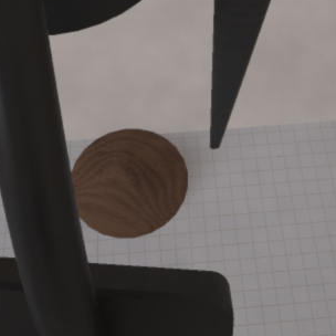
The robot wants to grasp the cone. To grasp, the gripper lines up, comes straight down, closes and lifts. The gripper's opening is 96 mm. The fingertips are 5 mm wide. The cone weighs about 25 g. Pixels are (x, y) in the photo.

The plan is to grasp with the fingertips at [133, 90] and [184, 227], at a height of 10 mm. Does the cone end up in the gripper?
No.
